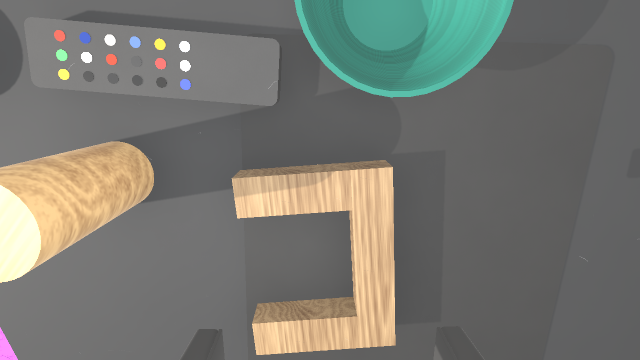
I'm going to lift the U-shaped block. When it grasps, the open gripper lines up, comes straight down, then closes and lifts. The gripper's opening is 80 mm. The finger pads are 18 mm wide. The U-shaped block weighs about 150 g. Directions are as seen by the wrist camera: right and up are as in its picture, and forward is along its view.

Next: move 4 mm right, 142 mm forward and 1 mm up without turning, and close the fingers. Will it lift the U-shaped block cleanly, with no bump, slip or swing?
No.

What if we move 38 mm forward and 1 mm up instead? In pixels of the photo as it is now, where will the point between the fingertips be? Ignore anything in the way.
(327, 307)

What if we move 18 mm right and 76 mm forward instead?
(355, 284)

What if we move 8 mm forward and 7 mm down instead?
(329, 355)

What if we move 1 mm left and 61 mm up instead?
(328, 188)
